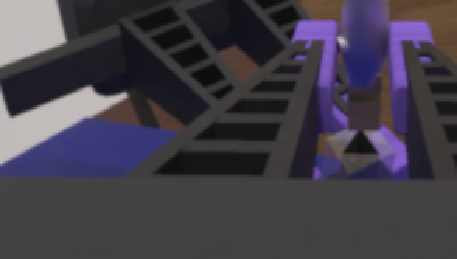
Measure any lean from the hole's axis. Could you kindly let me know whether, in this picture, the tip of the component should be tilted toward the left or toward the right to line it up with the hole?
The tip should be tilted toward the left.
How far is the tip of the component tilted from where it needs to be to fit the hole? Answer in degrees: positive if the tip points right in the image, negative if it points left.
+5°
